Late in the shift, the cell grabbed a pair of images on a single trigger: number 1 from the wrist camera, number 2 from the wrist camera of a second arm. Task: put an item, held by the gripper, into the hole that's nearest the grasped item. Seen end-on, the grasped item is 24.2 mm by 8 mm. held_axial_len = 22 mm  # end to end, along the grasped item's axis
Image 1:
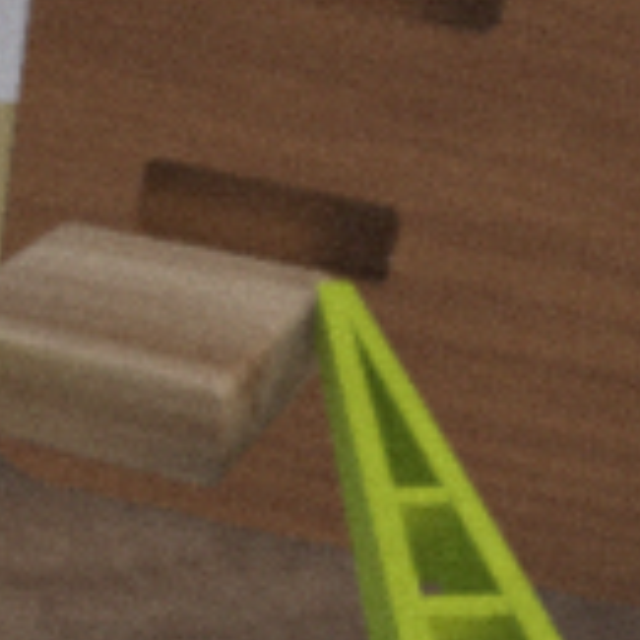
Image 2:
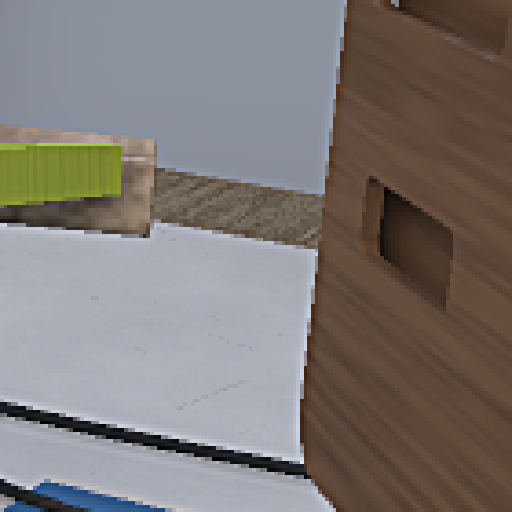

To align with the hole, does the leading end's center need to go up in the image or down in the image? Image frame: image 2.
down
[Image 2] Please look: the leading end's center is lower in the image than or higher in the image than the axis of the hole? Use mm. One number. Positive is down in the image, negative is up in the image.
-5.4
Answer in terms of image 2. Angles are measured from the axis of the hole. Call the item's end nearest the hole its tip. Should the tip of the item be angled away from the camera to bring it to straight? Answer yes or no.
yes
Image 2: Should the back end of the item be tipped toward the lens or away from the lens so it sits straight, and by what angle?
Toward the lens, 14°
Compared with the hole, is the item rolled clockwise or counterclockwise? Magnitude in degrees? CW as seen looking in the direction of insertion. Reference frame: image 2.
counterclockwise, 7°
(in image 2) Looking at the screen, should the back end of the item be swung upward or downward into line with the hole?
downward
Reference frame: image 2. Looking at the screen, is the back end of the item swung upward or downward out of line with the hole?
upward
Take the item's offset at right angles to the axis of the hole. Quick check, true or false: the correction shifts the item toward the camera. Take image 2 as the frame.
True
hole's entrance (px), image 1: [265, 224]
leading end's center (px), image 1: [191, 292]
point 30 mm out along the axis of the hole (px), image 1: [220, 369]
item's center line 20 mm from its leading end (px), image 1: [76, 389]
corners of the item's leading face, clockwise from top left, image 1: [58, 219], [336, 274], [329, 368], [57, 308]
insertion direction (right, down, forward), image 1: [0.21, -0.40, 0.89]
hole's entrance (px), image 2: [404, 243]
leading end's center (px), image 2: [153, 186]
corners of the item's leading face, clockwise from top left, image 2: [155, 139], [157, 157], [149, 239], [148, 212]
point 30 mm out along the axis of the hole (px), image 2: [129, 238]
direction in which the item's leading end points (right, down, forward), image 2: [1.00, 0.10, 0.00]
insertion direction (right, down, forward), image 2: [0.97, 0.00, 0.25]
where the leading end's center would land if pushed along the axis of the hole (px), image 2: [397, 192]
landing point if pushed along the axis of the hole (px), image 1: [236, 173]
